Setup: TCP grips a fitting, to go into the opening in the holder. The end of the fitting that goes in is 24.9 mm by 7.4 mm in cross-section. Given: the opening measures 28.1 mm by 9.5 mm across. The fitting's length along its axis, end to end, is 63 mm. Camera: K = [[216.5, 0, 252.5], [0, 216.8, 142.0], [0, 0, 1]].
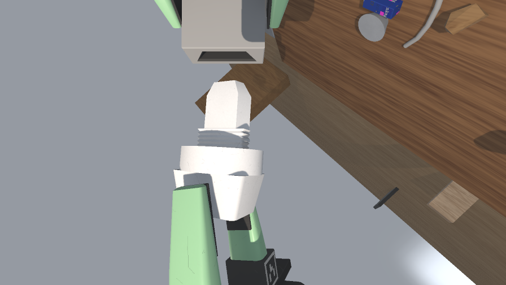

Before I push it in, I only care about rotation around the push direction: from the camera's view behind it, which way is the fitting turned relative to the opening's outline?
Counterclockwise
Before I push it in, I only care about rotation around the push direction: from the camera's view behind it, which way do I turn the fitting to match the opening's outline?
Clockwise
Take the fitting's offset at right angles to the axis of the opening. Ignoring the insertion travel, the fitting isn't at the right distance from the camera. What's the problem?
It's too far from the camera.
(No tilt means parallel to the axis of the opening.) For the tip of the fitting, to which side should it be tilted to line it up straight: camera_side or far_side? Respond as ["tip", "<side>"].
["tip", "camera_side"]
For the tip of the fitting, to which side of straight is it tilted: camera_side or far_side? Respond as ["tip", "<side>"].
["tip", "far_side"]
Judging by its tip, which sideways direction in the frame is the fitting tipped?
Right
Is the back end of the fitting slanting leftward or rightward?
It slants leftward.
